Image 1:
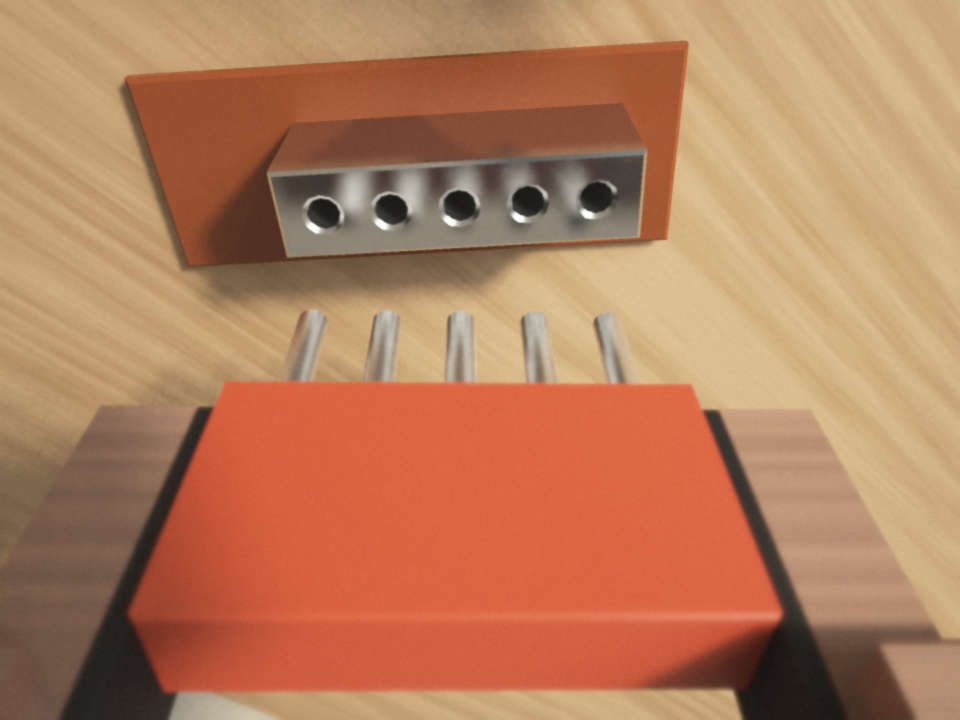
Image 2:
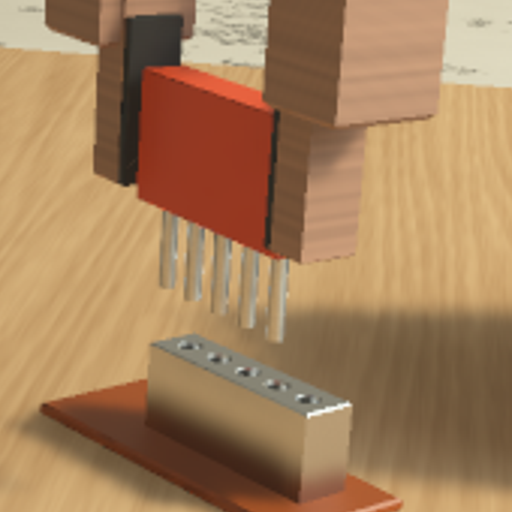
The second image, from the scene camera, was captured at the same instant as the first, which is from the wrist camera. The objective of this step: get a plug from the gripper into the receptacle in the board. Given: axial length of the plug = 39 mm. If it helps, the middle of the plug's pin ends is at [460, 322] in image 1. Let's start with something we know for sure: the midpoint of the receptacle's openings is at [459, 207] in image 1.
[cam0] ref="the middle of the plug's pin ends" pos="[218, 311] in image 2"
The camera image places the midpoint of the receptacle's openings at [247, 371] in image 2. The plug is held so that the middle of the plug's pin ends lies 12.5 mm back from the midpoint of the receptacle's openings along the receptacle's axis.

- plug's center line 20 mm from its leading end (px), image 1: [460, 451]
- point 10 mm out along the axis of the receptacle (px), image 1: [458, 248]
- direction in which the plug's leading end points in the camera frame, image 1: [-0.02, -0.60, 0.80]
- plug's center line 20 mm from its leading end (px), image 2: [225, 201]
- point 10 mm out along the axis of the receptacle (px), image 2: [251, 318]
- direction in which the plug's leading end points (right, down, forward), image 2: [-0.06, 0.94, 0.34]
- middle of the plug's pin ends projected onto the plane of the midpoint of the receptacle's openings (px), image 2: [214, 378]
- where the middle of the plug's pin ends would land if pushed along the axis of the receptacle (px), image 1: [461, 265]
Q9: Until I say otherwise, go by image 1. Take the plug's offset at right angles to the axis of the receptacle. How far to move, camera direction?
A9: 8 mm toward the camera.
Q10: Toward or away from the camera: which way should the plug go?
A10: Toward the camera
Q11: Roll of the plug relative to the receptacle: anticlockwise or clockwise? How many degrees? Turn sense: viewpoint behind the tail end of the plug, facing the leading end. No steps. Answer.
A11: 4° clockwise
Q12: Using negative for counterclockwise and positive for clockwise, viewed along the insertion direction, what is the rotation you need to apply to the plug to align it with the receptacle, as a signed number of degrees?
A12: -4°
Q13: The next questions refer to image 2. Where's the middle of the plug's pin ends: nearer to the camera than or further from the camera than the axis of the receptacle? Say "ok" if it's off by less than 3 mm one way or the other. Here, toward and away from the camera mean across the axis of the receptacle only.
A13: nearer
